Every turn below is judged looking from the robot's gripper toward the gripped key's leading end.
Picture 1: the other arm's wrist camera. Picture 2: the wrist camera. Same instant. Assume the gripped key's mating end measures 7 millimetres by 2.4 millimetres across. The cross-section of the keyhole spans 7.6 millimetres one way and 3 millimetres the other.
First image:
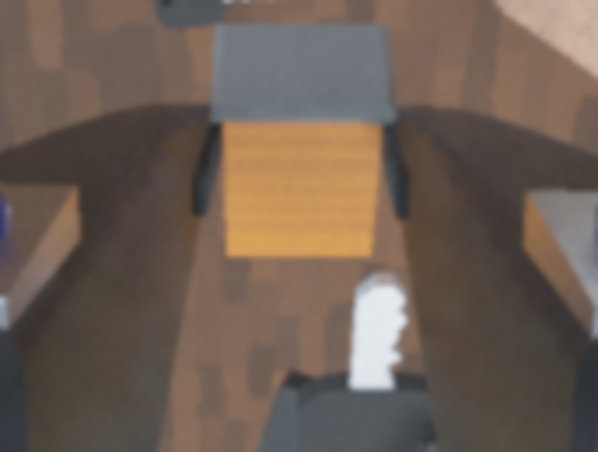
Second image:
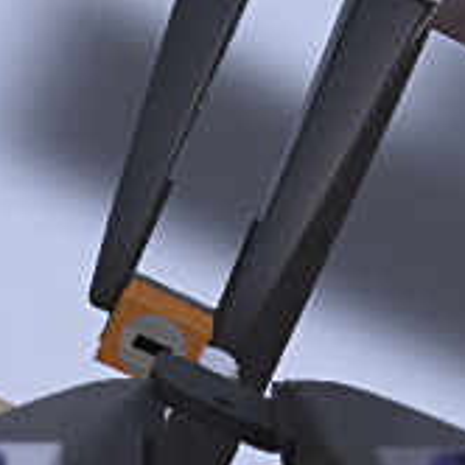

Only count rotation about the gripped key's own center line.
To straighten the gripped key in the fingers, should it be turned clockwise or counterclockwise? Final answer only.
Counterclockwise
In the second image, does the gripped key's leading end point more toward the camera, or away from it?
Away
